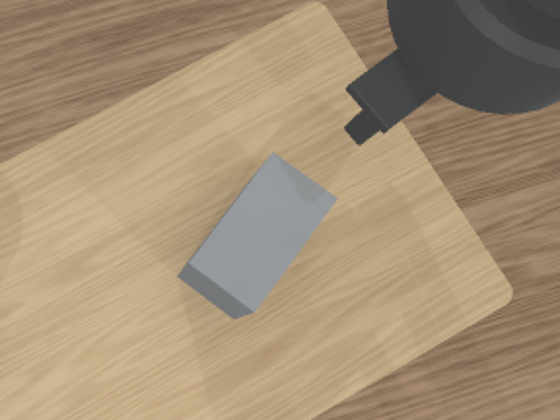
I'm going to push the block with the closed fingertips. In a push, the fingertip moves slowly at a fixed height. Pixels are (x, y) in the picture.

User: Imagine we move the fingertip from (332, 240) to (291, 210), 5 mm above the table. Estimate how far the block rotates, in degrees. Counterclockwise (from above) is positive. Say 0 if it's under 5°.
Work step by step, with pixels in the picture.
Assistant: In the picture, it goes mostly left.
The center of mass is at (252, 240). Projected to the push's height, it's at (243, 246).
The push's line passes above the center of mass.
Pushing left, above the center of mass, turns it counterclockwise.
Answer: 22
